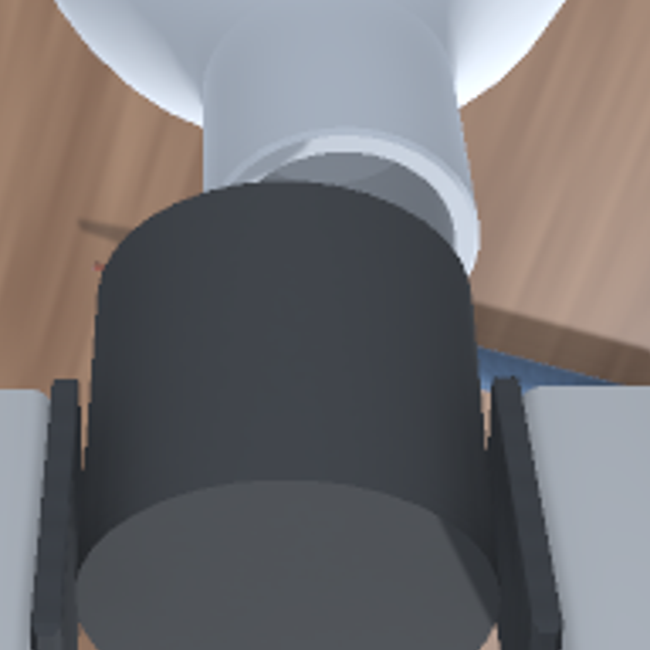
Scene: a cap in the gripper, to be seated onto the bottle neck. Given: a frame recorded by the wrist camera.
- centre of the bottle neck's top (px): (341, 244)
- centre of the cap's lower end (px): (284, 302)
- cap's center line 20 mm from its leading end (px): (286, 591)
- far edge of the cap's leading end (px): (294, 414)
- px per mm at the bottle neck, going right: 14.4
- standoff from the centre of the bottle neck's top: 8.7 mm
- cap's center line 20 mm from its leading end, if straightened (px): (295, 547)
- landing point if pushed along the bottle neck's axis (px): (280, 214)
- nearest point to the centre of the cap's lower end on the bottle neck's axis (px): (348, 333)
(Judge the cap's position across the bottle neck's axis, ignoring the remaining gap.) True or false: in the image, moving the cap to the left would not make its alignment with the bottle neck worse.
False
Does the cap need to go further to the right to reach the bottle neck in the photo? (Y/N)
Y
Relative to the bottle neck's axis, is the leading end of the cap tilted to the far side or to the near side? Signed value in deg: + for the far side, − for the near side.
-11
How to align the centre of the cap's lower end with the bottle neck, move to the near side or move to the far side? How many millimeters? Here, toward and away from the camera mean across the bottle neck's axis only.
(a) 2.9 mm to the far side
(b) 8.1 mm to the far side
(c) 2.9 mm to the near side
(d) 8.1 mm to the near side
a
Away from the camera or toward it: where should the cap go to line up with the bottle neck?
Away from it
